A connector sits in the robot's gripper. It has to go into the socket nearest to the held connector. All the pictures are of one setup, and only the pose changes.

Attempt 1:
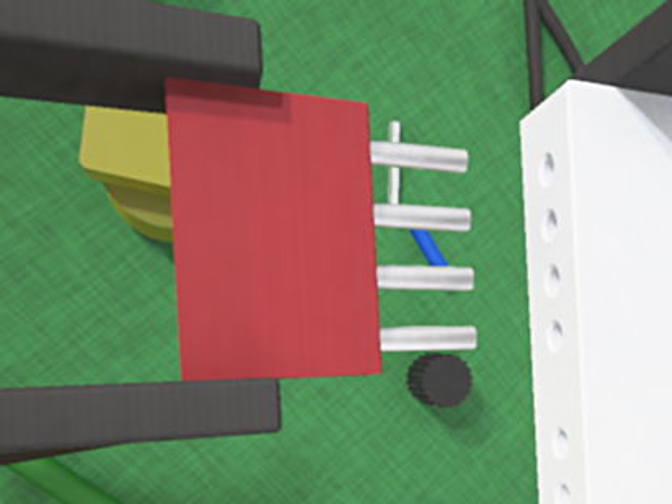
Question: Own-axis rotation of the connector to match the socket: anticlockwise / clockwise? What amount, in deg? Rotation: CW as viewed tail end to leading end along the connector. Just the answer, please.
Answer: 0.0°
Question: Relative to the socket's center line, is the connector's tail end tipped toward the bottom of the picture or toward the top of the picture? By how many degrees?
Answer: 0.0°
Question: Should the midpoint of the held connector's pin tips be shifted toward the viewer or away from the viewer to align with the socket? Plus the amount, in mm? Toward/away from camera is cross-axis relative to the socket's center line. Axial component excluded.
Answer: 0.0 mm
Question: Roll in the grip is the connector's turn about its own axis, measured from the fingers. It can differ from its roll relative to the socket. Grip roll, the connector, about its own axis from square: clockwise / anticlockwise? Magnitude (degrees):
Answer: 0.0°
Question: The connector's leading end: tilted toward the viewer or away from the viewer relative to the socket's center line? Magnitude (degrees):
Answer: 0.0°
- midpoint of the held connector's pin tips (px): [467, 249]

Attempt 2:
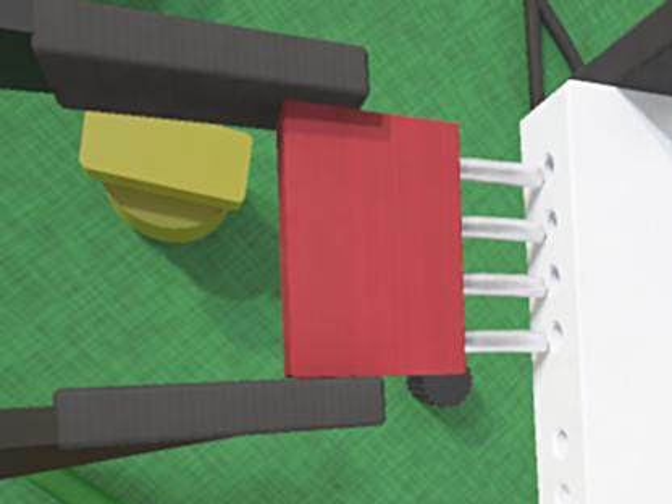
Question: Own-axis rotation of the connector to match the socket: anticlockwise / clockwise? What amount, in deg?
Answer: anticlockwise, 0.7°
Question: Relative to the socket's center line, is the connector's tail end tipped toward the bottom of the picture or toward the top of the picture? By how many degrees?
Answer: up, 0.9°
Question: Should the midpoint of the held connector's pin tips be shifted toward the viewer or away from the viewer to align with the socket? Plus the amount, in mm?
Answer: toward, 1.8 mm
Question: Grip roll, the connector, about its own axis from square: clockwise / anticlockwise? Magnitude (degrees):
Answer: 0.0°
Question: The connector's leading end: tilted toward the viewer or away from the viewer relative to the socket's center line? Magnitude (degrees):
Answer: toward, 0.9°
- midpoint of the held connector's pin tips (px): [541, 259]
